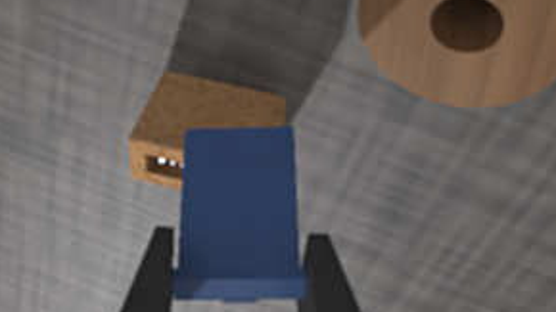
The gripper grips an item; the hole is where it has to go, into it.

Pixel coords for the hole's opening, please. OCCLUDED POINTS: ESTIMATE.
(191, 174)
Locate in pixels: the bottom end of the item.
(239, 136)
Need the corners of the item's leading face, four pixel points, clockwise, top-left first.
(184, 127), (294, 124), (293, 144), (186, 147)
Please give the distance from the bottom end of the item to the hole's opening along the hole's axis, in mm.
3.8 mm
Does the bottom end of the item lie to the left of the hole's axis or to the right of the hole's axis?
right
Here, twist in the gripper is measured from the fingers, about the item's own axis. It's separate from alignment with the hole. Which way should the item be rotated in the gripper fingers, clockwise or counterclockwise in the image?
Clockwise
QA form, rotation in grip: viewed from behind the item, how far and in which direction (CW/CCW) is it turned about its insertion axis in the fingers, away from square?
6° CCW
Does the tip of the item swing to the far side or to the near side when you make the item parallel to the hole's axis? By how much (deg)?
near side, 5°
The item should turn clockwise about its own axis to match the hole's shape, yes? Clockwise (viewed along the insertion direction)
yes
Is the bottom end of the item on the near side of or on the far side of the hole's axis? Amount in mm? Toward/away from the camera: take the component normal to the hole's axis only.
near side, 18.4 mm
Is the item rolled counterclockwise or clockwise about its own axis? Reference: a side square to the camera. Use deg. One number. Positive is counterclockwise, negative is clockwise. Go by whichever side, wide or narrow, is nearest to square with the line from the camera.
2
